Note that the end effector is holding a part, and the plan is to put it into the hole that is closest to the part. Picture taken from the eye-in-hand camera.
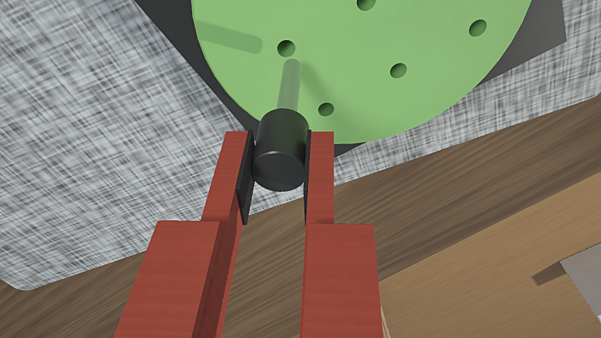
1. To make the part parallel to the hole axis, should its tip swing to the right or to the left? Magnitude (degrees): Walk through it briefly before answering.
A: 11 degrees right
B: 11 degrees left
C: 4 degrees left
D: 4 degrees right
Tip at (292, 67)
50 mm back along its center line: (284, 130)
If it were straight, that would be at (306, 128)
The difference has a component of 22.5 px to the left
At about 2.45 px/mm, that's 22.5 / 2.45 = 9.2 mm
Its rear end leans asin(9.2 / 50) = 11° that way, so its tip points to the right
Answer: B
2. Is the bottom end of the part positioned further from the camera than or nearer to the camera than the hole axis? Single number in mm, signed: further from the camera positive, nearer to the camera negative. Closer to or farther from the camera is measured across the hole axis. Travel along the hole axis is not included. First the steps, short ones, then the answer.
Tip at (292, 67), hole at (286, 48)
Gap along the axis ≈ 11.4 mm
Pushed straight in, it lands at (289, 56)
Its miss has a component of 8.0 px further from the camera
Scale that way ≈ 1.8 px/mm
Offset = 8.0 / 1.8 = 4.4 mm
Answer: +4.4
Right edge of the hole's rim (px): (295, 46)
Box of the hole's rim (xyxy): [276, 39, 295, 57]
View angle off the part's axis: 30 degrees
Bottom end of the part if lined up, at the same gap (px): (288, 59)
